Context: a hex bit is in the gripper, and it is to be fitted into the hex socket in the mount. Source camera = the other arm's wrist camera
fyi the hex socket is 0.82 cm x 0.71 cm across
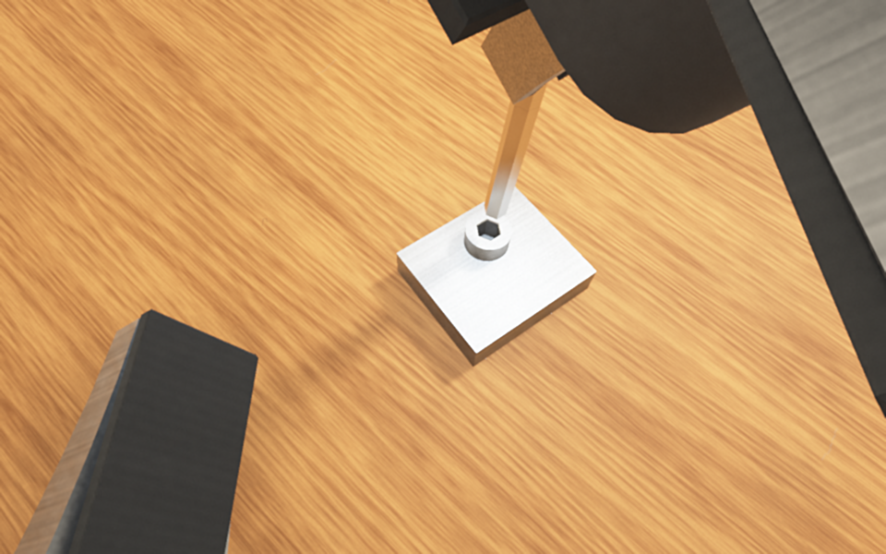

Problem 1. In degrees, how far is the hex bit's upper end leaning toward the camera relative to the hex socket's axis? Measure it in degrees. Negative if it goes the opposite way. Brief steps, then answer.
If it were straight, the hex bit would be seen about 36° from end-on
It's seen about 34° from end-on
Its upper end leans 36 - 34 = 2° toward the camera, so its tip points away from the camera
Final answer: +2

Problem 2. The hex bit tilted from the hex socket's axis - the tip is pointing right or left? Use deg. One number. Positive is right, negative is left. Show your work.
Tip at (494,210)
30 mm back along its center line: (511,150)
If it were straight, that would be at (507,146)
The difference has a component of 5.1 px right
At about 3.67 px/mm, that's 5.1 / 3.67 = 1.4 mm
Its upper end leans asin(1.4 / 30) = 3° that way, so its tip points left
Final answer: -3

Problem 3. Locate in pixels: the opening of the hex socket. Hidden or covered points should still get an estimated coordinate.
(488,229)

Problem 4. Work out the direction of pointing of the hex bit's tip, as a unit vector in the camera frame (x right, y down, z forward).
[-0.07, 0.45, 0.89]

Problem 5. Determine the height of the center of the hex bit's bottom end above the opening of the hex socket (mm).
10.2 mm

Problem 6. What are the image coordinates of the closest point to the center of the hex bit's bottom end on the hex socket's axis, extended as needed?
(492,211)

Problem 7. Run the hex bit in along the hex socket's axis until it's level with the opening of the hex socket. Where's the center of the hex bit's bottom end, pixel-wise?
(491,228)
